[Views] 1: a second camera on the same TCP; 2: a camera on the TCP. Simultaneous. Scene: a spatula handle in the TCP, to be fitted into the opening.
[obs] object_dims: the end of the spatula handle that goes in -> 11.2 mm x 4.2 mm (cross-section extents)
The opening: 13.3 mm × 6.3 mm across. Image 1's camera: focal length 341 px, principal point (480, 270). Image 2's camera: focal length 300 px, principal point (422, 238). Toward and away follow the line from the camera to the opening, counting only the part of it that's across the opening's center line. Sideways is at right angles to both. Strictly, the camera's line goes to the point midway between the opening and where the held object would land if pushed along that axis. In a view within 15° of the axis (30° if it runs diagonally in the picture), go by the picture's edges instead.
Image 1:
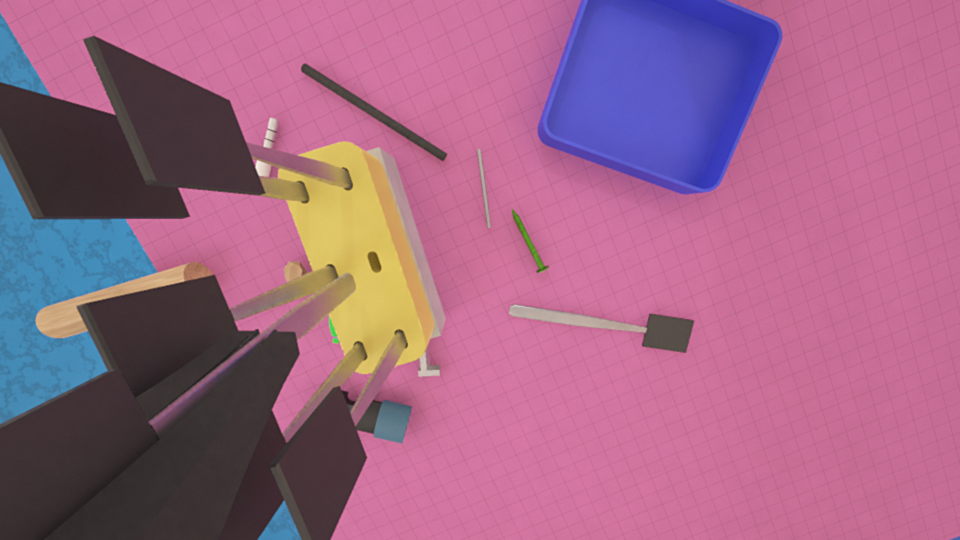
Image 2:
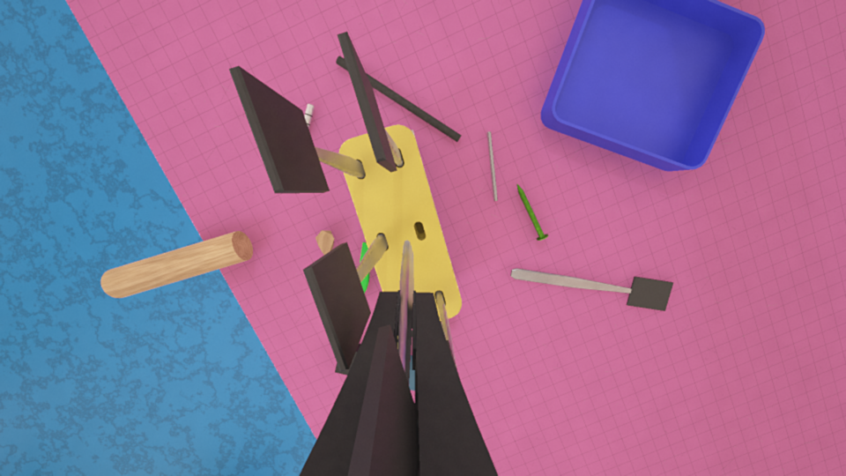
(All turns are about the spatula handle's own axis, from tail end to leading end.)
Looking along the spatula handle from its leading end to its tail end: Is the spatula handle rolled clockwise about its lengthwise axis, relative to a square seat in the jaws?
Yes
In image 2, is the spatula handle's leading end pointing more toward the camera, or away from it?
Away
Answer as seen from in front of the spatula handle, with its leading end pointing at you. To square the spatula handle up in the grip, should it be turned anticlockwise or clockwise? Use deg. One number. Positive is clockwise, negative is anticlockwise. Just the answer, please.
-17
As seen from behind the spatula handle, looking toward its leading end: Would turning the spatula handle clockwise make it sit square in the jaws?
Yes
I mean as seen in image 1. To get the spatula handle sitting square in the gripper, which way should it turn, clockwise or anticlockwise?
Clockwise
